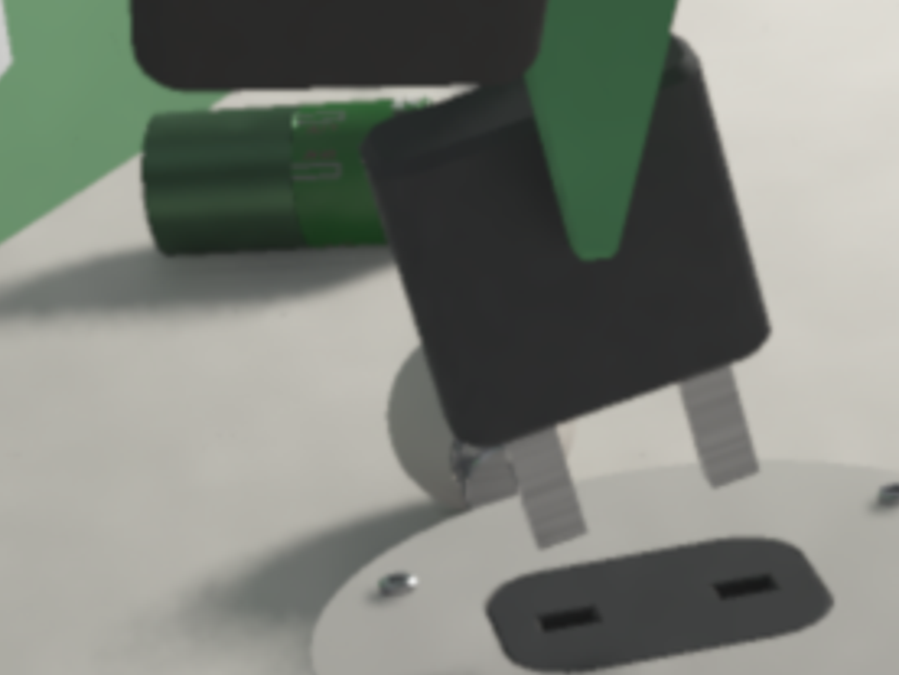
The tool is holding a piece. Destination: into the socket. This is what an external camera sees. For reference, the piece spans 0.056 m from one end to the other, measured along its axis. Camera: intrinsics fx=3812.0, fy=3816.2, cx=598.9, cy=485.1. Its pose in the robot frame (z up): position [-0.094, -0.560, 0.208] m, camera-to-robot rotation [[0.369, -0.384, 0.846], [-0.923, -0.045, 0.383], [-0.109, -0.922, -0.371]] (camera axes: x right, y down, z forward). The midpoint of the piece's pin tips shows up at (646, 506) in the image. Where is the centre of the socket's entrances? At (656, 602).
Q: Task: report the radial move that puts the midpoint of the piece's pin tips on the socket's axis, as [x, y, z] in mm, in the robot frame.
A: [-0.2, 0.0, 0.0]
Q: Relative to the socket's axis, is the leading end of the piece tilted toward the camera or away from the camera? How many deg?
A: 8 degrees away
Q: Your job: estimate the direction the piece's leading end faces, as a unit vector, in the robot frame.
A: [0.19, -0.08, -0.98]
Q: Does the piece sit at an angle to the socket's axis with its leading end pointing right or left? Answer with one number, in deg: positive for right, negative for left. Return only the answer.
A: +9
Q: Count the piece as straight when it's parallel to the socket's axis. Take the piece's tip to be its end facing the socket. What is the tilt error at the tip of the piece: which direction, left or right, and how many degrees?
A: Right, 9°
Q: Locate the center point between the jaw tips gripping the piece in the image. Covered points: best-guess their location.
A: (568, 228)
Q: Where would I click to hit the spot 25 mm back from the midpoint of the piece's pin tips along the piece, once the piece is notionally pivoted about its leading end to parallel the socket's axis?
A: (624, 310)
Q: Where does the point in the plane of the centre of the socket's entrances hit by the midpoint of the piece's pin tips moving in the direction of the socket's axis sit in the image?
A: (657, 602)
